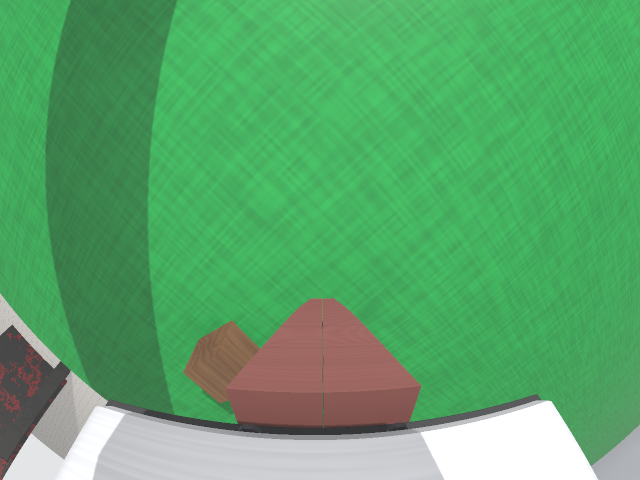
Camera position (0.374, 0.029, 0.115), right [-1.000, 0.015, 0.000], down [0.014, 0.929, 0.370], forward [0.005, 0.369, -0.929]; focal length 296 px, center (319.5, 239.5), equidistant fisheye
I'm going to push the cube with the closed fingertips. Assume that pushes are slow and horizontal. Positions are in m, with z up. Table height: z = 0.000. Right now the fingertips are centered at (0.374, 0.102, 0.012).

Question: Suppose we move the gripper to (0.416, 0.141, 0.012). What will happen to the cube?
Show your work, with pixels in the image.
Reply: The push goes from (322, 312) to (240, 371).
In the image, it goes mostly left.
The center of mass is at (225, 362).
The push's line passes below the center of mass.
Pushing left, below the center of mass, turns it clockwise.
Answer: It slides, and turns clockwise by about 35° (seen from above).

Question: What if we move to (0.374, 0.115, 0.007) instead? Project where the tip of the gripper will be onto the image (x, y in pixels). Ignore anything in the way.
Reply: (322, 326)

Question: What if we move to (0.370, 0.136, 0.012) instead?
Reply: (330, 366)

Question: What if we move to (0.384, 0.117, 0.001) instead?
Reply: (302, 322)

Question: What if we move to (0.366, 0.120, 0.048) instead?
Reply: (343, 404)
